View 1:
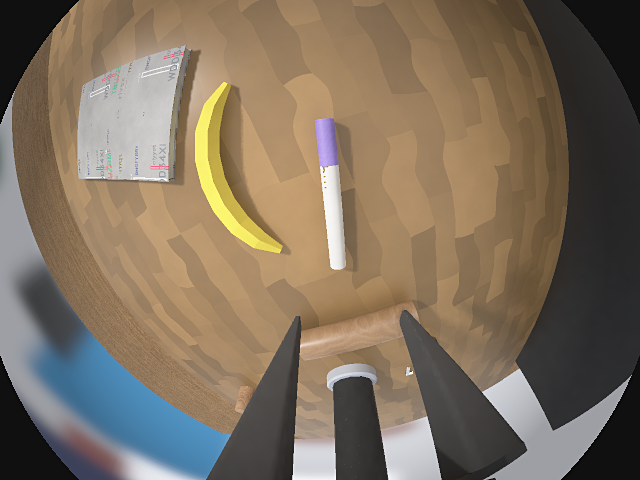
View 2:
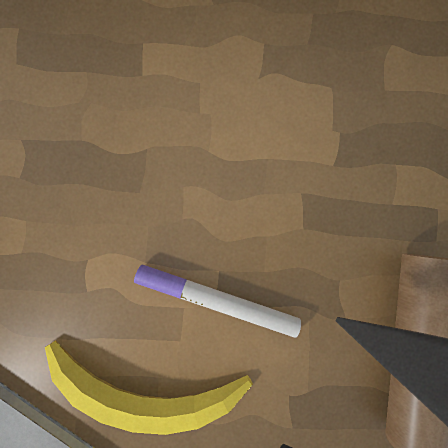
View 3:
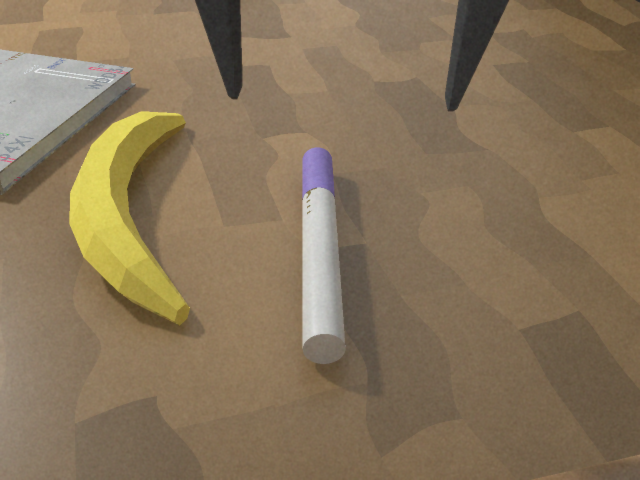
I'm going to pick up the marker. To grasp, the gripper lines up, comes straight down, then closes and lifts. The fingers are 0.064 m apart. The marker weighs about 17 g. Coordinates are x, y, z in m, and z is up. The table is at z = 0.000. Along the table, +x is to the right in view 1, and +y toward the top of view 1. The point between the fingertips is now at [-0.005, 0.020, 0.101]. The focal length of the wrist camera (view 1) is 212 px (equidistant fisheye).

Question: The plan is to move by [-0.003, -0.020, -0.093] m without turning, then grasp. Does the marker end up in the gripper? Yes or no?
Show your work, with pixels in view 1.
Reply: Open fingertips: [304, 268] and [366, 267]
Their height above the table: 0.008 m
Way in: clear.
The fingers overlap it by 0.008 m from their tips.
Width at the pads: 0.014 m
Once gripped, the pads press on it about 5° from head-on.
Weight: about 17 g
Center of mass: [332, 198], 0.070 m horizontally from the middle of where it's gripped
The pads can hold that.
Answer: Yes
